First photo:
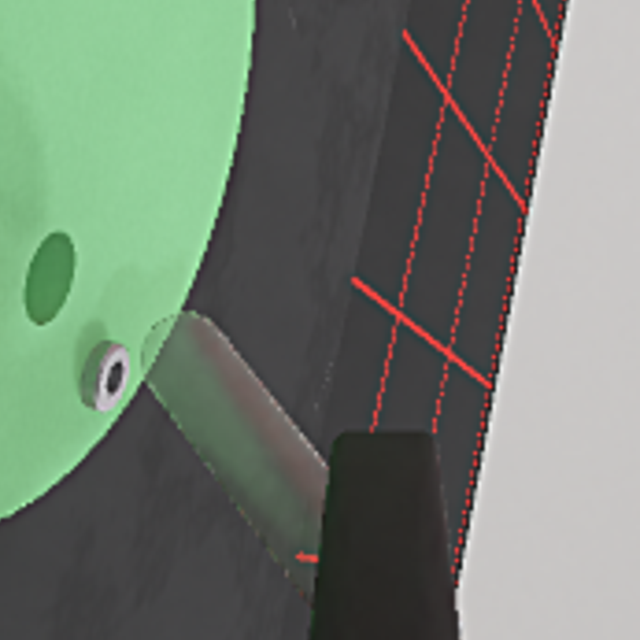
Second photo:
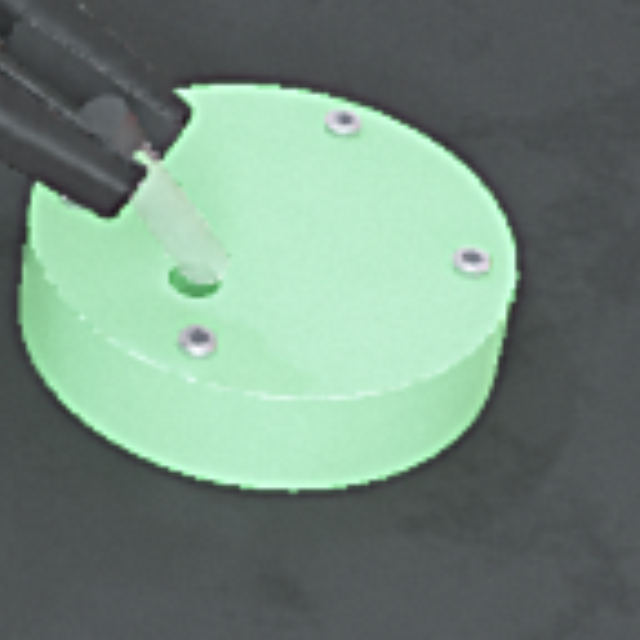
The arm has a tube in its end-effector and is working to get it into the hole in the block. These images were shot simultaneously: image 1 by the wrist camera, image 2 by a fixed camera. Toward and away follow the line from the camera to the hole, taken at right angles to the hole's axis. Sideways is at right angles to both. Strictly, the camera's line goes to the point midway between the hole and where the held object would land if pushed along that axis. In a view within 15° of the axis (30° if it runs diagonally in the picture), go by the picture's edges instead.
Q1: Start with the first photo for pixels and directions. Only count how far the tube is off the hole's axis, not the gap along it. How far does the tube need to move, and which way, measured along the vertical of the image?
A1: 2.4 mm toward the top
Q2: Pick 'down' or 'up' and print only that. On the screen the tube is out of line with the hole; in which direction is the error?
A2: down
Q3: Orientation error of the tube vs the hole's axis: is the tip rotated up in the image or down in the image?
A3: Up
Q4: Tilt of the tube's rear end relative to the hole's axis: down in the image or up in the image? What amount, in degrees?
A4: Down, 32°
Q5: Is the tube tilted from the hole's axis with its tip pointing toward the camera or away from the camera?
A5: Away
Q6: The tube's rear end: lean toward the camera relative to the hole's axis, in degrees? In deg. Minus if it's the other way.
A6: 13
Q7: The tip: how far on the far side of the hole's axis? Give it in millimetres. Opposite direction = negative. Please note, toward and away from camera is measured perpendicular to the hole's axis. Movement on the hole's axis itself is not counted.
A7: 8.2
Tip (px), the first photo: (161, 327)
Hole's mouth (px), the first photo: (50, 277)
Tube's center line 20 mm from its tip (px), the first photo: (281, 485)
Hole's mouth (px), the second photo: (194, 280)
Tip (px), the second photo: (214, 274)
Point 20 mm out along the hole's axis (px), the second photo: (209, 185)
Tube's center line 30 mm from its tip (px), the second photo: (125, 156)
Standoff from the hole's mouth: 8.5 mm
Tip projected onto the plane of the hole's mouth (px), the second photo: (208, 314)
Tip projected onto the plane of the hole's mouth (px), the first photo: (84, 311)
